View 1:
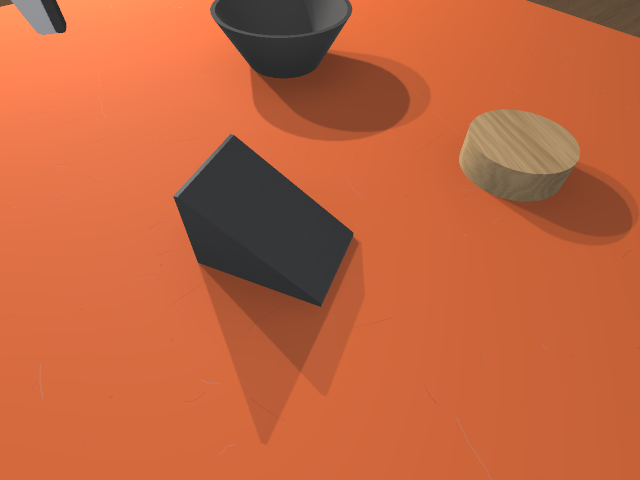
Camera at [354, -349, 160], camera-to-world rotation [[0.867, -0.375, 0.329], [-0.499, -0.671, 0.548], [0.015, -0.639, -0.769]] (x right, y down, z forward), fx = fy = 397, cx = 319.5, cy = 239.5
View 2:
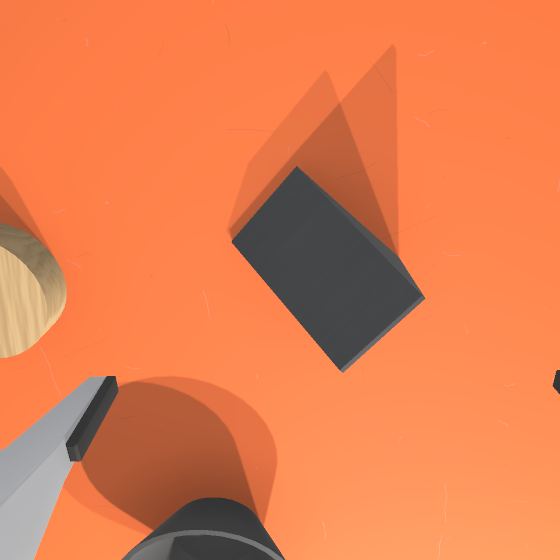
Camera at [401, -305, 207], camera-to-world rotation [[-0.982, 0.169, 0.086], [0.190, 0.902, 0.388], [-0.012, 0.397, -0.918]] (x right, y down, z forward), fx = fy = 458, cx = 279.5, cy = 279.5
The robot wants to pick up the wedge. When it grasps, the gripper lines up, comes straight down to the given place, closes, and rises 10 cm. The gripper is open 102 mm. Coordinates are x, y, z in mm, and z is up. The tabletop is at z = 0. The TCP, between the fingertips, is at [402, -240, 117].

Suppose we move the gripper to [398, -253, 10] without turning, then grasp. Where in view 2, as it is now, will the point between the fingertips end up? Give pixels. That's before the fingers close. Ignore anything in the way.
[315, 207]

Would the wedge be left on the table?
Yes

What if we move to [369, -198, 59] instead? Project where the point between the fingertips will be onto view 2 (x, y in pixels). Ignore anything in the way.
[420, 364]

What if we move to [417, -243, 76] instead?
[271, 301]
